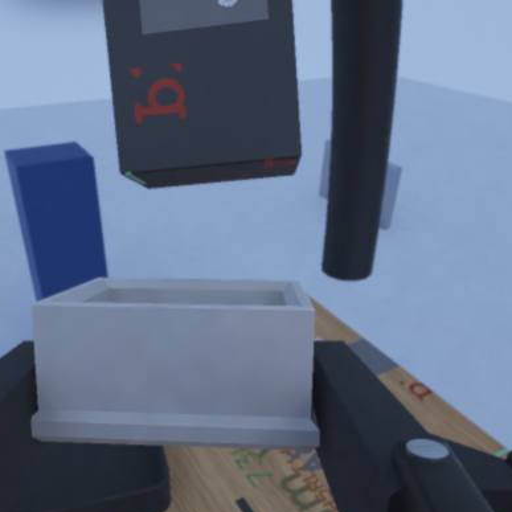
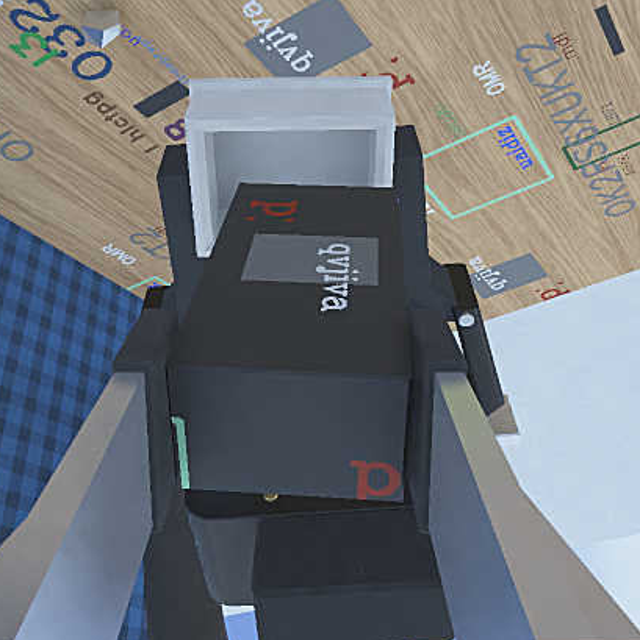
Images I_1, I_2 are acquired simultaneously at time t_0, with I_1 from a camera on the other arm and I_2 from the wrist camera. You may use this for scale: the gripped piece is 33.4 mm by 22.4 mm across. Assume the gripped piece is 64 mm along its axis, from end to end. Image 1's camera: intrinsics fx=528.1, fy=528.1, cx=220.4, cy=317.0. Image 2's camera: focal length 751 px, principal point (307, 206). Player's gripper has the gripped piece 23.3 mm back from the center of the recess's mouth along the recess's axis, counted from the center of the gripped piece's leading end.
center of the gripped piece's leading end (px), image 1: (215, 175)
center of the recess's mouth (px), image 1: (186, 290)
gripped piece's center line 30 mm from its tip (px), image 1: (202, 19)
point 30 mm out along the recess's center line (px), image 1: (184, 139)
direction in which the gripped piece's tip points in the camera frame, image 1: [0.08, 0.99, 0.12]
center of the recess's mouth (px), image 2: (291, 190)
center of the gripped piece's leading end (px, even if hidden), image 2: (317, 231)
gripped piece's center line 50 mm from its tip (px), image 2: (296, 373)
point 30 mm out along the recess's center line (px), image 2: (290, 256)
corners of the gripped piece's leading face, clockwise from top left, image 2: (241, 183), (395, 188), (390, 277), (245, 271)
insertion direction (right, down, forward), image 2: [-0.01, -0.48, 0.88]
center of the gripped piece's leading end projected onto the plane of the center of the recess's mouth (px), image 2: (315, 183)
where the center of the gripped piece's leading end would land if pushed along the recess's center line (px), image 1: (215, 289)
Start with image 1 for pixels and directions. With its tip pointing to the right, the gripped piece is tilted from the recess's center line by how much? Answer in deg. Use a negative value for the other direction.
5
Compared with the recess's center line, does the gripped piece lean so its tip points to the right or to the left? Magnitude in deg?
right, 5 deg
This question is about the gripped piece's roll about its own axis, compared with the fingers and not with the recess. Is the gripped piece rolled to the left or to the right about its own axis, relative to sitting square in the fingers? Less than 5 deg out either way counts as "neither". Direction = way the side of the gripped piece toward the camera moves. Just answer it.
neither
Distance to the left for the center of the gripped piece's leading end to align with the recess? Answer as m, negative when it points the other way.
0.0061
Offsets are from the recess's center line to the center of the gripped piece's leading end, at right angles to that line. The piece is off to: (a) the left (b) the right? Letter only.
b
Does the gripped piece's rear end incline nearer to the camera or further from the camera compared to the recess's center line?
further
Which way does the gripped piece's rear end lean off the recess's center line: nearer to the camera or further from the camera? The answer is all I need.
further
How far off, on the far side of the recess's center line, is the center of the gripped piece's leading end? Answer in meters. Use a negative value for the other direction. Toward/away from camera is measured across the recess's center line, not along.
0.0012
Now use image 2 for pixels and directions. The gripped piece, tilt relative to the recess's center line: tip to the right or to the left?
right
